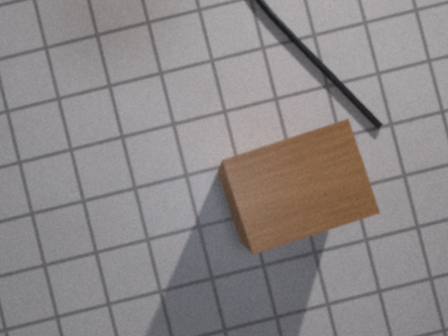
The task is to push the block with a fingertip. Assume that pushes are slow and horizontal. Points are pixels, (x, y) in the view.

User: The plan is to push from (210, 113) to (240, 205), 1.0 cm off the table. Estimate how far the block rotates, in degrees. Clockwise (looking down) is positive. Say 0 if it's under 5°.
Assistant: -41
